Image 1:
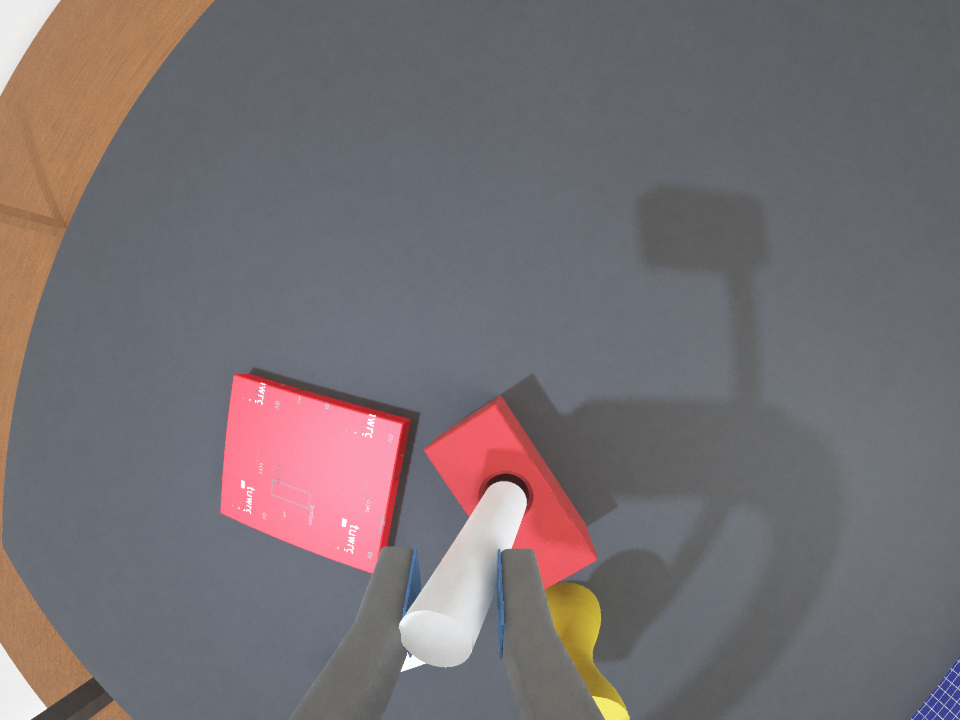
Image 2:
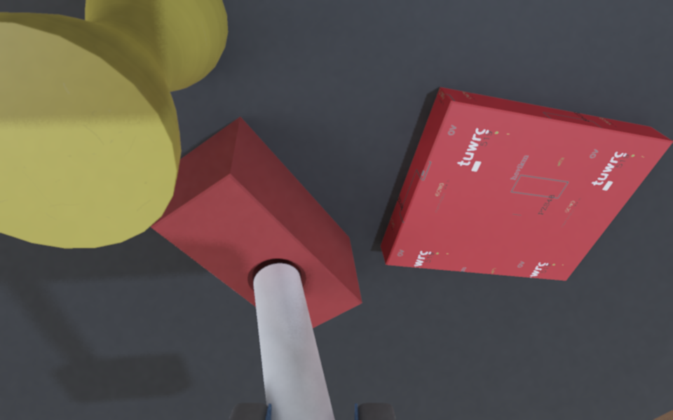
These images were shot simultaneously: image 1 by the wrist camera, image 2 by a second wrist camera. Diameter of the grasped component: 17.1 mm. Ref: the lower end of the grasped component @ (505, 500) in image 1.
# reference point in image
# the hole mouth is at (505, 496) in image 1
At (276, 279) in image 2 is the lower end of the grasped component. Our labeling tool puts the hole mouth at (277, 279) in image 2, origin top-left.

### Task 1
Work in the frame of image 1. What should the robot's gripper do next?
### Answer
Swing the grasped component's back end 7 degrees to the right and 5 degrees nearer to the camera, pivoting on its tip. Shift the grasped component 1.1 mm nearer to the camera. Then guide it straight in.
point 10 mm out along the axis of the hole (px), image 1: (504, 504)
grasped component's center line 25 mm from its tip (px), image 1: (492, 527)
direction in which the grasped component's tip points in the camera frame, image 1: [0.23, -0.07, 0.97]
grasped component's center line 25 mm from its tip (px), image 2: (285, 331)
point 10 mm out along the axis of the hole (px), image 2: (276, 299)
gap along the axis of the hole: 1.3 mm
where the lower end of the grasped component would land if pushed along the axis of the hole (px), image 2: (276, 277)
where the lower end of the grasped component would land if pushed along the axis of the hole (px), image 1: (505, 499)
